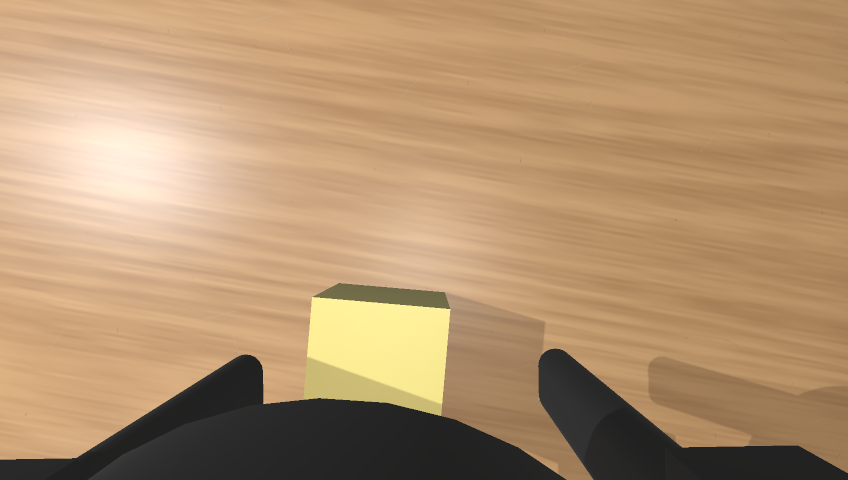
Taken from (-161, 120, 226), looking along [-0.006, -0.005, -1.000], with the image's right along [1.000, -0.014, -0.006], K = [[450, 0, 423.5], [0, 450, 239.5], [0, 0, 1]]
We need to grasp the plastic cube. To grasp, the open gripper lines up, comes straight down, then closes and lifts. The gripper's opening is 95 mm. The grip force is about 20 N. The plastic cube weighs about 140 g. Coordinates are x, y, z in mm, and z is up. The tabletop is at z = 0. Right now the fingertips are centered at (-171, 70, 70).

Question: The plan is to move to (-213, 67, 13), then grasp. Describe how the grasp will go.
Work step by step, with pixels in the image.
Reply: Open fingertips: (219, 352) and (419, 348)
Their height above the table: 13 mm
Way in: a finger hits the plastic cube at (437, 397).
Answer: A finger hits the plastic cube on the way in.

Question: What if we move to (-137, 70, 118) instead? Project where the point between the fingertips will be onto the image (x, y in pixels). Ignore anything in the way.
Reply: (529, 443)

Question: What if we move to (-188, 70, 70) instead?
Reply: (351, 382)

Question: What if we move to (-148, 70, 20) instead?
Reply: (457, 346)

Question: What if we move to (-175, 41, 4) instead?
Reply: (401, 397)

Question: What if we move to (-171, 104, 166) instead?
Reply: (355, 358)

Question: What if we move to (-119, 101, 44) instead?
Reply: (532, 282)
